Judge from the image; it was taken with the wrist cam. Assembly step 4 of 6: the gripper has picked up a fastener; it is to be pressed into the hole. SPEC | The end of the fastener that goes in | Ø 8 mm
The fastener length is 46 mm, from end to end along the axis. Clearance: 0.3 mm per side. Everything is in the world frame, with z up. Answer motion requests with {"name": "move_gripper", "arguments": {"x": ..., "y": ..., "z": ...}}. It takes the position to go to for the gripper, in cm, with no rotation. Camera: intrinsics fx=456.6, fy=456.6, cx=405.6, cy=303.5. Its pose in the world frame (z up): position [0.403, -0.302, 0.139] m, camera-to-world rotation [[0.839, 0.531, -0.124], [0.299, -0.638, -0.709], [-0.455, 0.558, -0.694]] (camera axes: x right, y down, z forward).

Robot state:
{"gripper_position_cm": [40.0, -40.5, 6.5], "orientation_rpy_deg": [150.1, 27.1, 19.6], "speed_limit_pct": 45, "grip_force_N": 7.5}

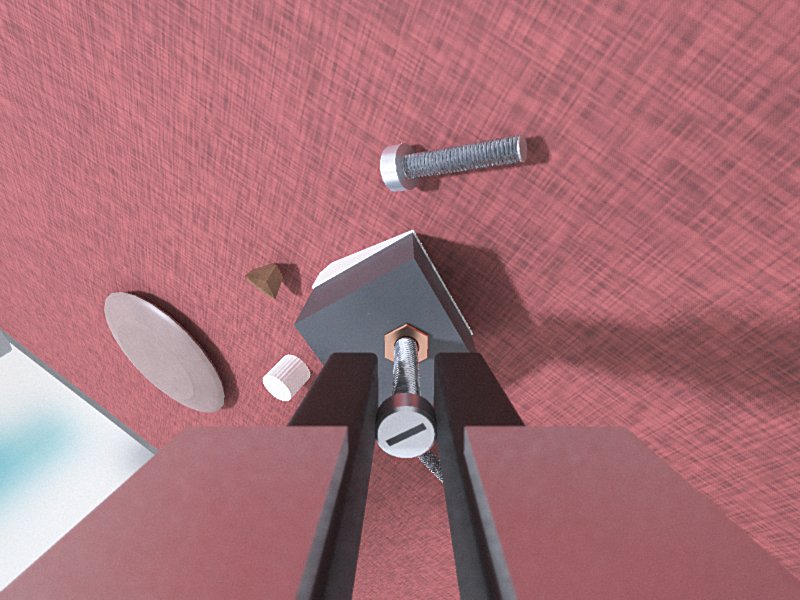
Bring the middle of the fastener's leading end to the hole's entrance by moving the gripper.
{"name": "move_gripper", "arguments": {"x": 40.0, "y": -40.5, "z": 6.5}}
